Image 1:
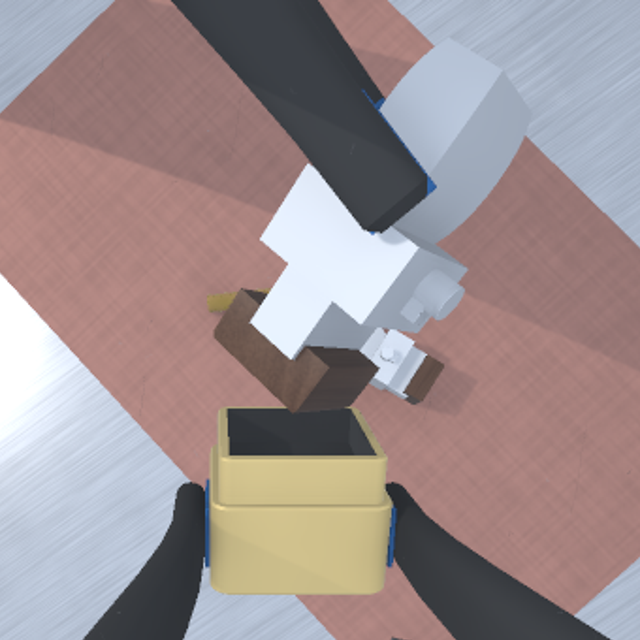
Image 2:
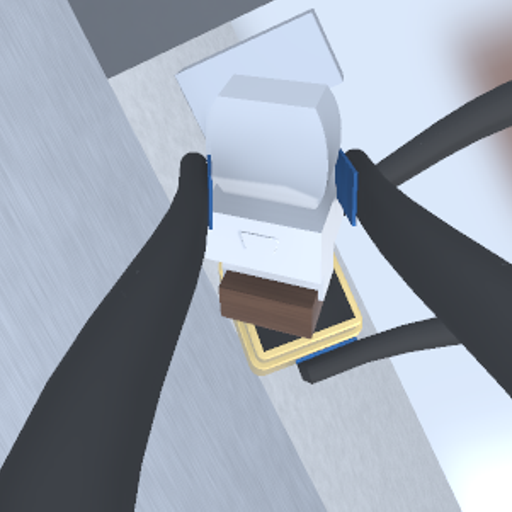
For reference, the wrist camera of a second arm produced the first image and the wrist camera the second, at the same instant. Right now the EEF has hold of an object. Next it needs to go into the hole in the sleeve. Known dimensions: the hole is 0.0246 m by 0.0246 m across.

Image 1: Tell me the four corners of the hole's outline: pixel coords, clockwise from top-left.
(226, 408), (351, 408), (377, 455), (229, 455)
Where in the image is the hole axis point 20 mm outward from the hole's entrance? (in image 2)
(297, 268)
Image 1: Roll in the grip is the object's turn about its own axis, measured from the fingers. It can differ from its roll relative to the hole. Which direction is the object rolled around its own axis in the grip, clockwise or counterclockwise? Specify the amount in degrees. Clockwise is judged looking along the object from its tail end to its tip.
23° clockwise
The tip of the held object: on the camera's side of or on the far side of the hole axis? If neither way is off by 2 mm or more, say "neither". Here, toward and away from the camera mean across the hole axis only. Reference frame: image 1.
far side
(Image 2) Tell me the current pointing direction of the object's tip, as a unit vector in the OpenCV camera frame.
[0.08, 0.87, 0.49]
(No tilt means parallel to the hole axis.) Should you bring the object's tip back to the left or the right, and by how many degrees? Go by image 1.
The right, 32°
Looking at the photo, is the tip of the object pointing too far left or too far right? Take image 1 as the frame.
It's pointing too far left.
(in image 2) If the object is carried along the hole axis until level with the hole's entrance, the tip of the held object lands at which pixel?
(276, 303)
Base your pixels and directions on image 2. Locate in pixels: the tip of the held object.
(278, 295)
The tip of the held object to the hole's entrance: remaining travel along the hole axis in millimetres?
9.1 mm
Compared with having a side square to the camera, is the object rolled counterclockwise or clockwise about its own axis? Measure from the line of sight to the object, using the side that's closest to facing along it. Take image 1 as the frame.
clockwise
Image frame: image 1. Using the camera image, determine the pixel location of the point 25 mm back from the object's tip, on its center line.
(363, 258)
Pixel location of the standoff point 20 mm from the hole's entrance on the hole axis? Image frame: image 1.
(300, 320)
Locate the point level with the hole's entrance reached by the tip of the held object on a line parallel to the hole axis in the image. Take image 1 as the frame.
(279, 421)
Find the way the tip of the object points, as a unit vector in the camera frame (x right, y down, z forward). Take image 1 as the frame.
[-0.52, 0.74, 0.44]
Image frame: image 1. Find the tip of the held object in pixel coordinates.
(281, 374)
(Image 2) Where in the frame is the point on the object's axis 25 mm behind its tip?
(276, 215)
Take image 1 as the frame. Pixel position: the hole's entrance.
(295, 430)
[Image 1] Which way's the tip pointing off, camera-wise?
Away from the camera.
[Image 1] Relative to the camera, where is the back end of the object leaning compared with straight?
Toward the camera
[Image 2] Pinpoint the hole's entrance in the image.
(291, 287)
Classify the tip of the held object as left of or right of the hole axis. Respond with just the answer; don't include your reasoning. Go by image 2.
left
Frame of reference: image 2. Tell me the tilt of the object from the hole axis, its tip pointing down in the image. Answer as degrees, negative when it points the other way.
32
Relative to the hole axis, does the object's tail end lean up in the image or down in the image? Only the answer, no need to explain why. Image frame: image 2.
up
